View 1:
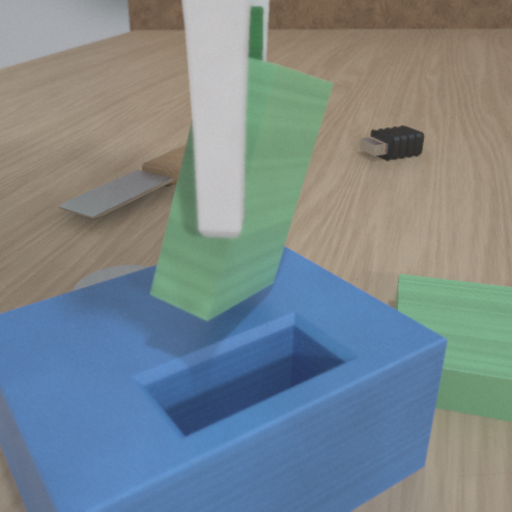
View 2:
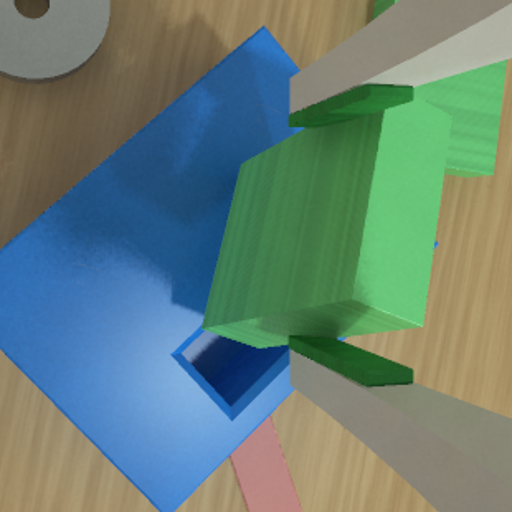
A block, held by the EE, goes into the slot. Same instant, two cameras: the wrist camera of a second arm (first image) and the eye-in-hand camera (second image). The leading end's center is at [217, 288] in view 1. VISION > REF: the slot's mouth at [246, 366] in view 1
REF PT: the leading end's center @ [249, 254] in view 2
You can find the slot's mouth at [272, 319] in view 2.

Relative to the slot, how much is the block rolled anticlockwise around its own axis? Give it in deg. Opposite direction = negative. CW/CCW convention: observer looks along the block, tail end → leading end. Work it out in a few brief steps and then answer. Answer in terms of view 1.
Across its leading end, its midline runs from [191, 277] to [244, 299]
Matched to the slot, that would run from [201, 276] to [234, 301]
So it's rolled about 29° anticlockwise
So: 29
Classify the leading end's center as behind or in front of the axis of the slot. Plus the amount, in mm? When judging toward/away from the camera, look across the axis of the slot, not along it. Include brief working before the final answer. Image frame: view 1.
View 1: leading end at [217, 288], slot at [246, 366]
View 2: leading end at [249, 254], slot at [272, 319]
Let g be the gap along the axis, d the offset away from view 1's camera, and s the offset to the right in view 1
s ≈ -6.3 mm
In view 1 it looks 17.9 mm out along the axis: 0.78 g + 0.62 d + 0.02 s = 17.9
In view 2 it looks -11.1 mm across the axis (down is positive): -0.86 d - 0.51 s = -11.1
Solving: g = 9.9 mm, d = 16.6 mm
So: 16.6 mm behind
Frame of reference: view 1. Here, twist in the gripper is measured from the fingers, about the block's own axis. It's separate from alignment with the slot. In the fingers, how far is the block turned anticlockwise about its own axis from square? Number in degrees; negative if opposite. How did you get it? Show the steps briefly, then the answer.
Across its leading end, its midline runs from [191, 277] to [244, 299]
Square in the fingers, that would run from [188, 280] to [246, 296]
So it's rolled about 21° clockwise
So: -21
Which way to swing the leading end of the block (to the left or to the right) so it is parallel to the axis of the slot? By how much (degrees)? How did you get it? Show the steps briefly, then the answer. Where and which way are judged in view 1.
Leading end at [217, 288]
50 mm back along its center line: [275, 76]
If it were straight, that would be at [213, 73]
The difference has a component of 63.8 px to the right
At about 4.87 px/mm, that's 63.8 / 4.87 = 13.1 mm
Its tail end leans asin(13.1 / 50) = 15° that way, so its leading end points to the left
So: 15° right
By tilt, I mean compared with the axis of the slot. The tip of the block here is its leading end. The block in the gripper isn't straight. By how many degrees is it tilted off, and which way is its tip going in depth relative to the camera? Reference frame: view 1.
11°, tip toward the camera
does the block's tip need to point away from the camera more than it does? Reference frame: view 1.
yes
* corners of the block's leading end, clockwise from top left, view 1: [149, 294], [224, 263], [273, 283], [207, 321]
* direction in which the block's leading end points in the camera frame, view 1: [-0.23, 0.93, 0.27]
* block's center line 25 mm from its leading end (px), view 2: [313, 232]
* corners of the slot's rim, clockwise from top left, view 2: [182, 354], [311, 231], [356, 285], [232, 409]
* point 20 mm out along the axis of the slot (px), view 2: [301, 331]
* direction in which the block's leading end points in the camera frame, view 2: [-0.50, 0.21, 0.84]
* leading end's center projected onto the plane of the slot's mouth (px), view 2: [238, 252]
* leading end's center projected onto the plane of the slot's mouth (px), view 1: [218, 322]
